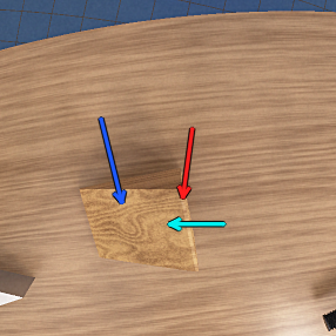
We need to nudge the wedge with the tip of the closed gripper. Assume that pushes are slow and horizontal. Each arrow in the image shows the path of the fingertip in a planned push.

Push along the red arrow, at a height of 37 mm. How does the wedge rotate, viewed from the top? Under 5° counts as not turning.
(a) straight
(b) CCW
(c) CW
c

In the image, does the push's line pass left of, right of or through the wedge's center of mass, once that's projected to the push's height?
Right of it

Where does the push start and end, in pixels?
From (192, 128) to (182, 196)
